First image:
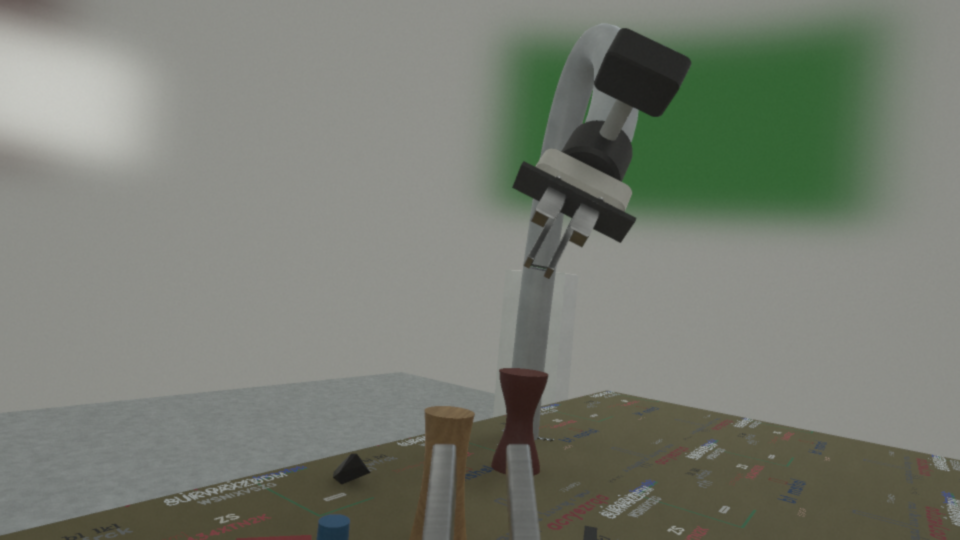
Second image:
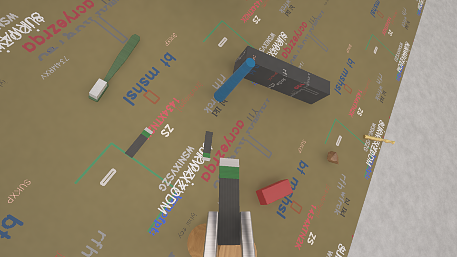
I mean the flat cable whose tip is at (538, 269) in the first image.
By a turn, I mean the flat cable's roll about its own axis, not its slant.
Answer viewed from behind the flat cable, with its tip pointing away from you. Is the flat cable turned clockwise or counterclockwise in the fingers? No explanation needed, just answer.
clockwise
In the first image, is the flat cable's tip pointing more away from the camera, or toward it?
toward
